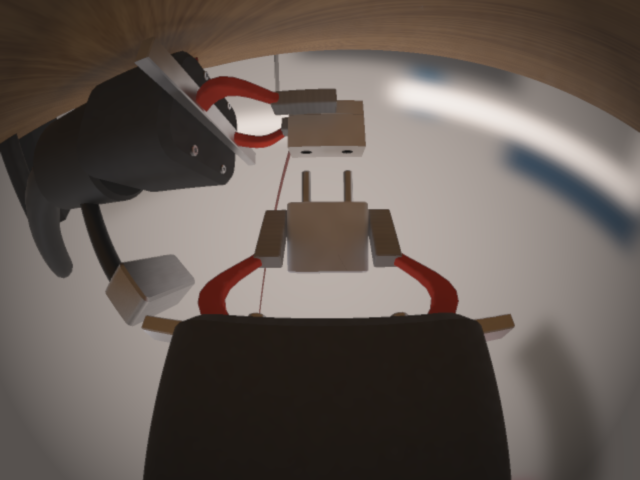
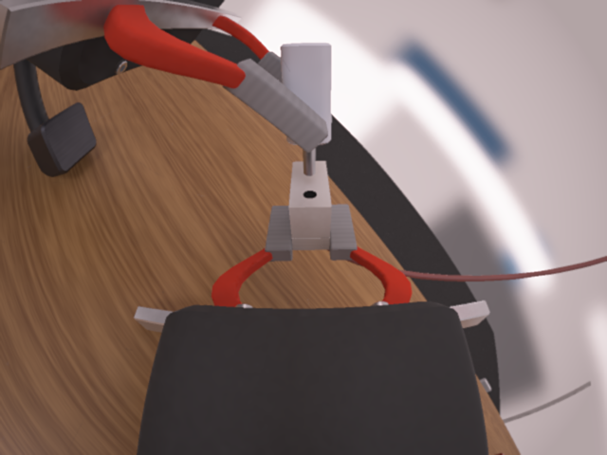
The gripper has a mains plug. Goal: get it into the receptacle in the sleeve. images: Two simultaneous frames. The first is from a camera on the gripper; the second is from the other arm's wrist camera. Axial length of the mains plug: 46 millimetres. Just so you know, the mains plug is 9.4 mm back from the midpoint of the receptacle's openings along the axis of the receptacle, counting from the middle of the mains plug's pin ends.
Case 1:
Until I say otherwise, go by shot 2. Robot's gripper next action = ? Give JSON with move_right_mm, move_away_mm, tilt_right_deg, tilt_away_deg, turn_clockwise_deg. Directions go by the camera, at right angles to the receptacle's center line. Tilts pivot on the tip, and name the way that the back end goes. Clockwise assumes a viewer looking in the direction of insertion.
{"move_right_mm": 0.0, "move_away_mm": 0.0, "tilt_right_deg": 0, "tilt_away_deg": 0, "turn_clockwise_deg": 0}
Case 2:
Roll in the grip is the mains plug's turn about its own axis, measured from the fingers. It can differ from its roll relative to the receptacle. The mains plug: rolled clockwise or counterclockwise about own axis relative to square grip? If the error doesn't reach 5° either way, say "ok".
ok
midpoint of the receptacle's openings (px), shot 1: [326, 151]
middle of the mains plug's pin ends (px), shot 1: [327, 171]
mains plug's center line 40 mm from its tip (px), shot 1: [327, 258]
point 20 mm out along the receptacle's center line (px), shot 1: [327, 193]
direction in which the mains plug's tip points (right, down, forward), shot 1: [-0.01, -1.00, -0.01]
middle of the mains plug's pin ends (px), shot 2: [309, 161]
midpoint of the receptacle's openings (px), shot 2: [309, 181]
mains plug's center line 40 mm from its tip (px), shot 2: [306, 58]
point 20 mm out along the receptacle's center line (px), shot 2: [308, 136]
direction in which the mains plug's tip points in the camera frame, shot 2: [0.03, 0.72, 0.70]
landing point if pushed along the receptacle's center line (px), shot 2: [309, 181]
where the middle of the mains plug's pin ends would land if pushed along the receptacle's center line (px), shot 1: [326, 151]
